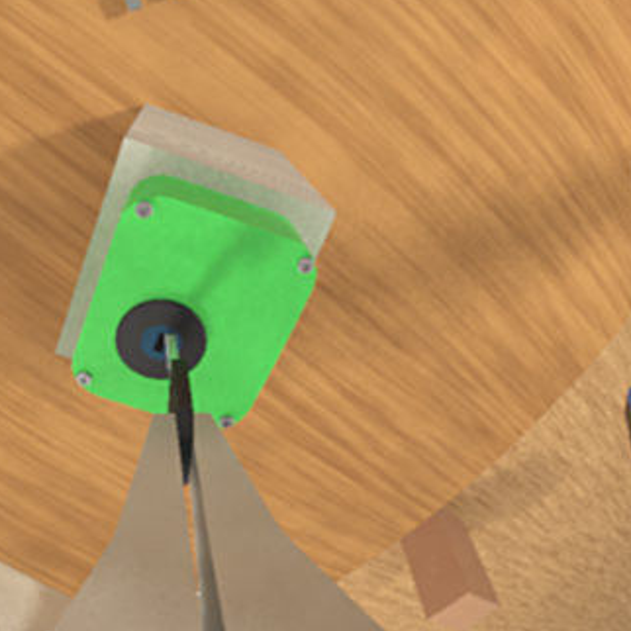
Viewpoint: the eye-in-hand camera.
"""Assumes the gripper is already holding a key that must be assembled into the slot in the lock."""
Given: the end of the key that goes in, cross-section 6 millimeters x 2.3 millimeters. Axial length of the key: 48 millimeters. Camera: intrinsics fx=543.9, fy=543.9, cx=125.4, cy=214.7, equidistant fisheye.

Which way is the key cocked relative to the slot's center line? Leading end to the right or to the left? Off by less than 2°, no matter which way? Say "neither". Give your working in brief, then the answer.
Leading end at (169, 336)
30 mm back along its center line: (177, 408)
If it were straight, that would be at (166, 397)
The difference has a component of 12.2 px to the right
At about 4.07 px/mm, that's 12.2 / 4.07 = 3.0 mm
Its rear end leans asin(3.0 / 30) = 6° that way, so its leading end points to the left
Final answer: Left
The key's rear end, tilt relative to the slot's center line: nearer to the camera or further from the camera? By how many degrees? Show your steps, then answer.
If it were straight, the key would be seen about 30° from end-on
It's seen about 37° from end-on
Its rear end leans 37 - 30 = 7° further from the camera, so its leading end points nearer to the camera
Final answer: 7° further
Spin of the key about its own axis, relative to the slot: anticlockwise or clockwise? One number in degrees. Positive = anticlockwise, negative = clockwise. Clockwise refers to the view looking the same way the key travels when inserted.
18
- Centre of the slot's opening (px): (160, 343)
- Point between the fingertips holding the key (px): (180, 425)
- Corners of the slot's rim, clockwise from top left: (159, 332), (169, 335), (161, 353), (152, 350)
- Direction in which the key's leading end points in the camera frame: [0.00, -0.41, 0.91]
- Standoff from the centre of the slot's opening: 0.4 mm
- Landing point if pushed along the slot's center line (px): (169, 336)
